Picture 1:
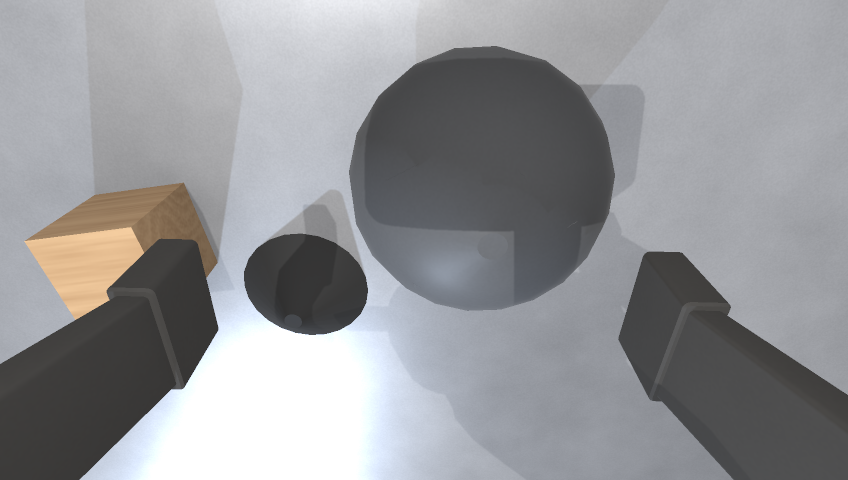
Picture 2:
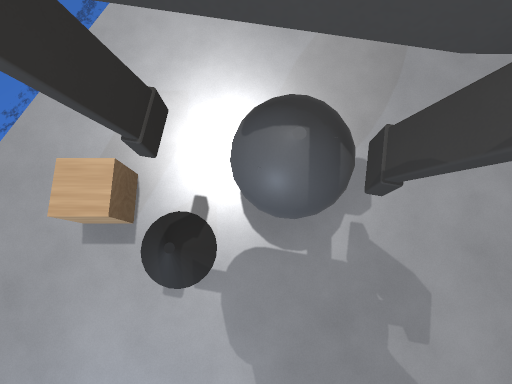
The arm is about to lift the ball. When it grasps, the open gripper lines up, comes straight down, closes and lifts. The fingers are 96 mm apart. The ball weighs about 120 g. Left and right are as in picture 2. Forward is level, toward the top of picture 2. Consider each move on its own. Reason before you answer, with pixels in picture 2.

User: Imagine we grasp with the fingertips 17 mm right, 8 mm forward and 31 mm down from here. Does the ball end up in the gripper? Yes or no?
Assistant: Open fingertips: (210, 142) and (375, 169)
Their height above the table: 43 mm
Way in: clear.
The fingers overlap it by 30 mm from their tips.
Width at the pads: 70 mm
Once gripped, the pads press on it about 10° from head-on.
Weight: about 120 g
Center of mass: (291, 158), 1 mm horizontally from the middle of where it's gripped
The pads can hold that.
Answer: Yes

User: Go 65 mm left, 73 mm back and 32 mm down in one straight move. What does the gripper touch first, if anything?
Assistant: Path of the gripper's tip: (263, 149) to (137, 304)
Height above the table: 74 mm to 42 mm
Nothing is in the way.
Answer: Nothing
